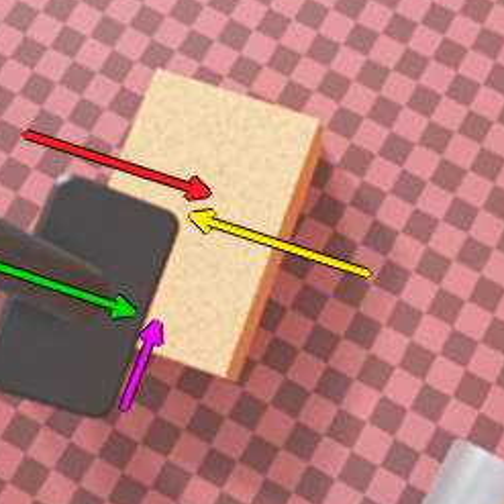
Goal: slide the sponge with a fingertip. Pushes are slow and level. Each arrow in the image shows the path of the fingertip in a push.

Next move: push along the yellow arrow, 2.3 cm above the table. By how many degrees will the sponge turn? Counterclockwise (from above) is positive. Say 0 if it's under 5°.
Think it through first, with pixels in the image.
The push goes from (367, 273) to (193, 216).
In the image, it goes mostly left.
The center of mass is at (196, 225). Projected to the push's height, it's at (192, 219).
The push's line passes through the center of mass.
Pushing left, through the center of mass, slides it with almost no turn.
Answer: 0
